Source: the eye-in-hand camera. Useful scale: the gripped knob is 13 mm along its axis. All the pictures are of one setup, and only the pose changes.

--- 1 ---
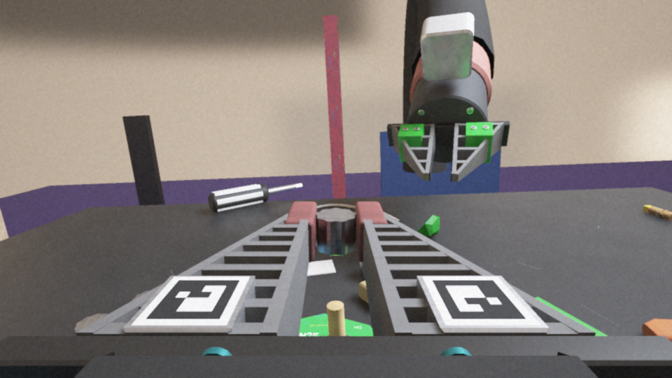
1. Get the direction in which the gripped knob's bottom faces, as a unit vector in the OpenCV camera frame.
[0.00, 0.97, 0.26]

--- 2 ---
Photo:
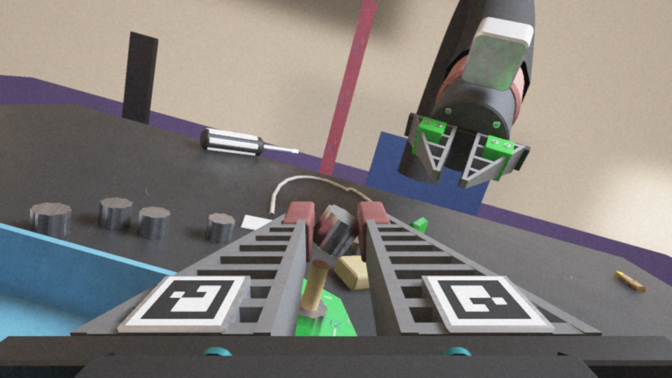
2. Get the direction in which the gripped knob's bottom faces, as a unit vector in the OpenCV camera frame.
[-0.55, 0.80, 0.23]
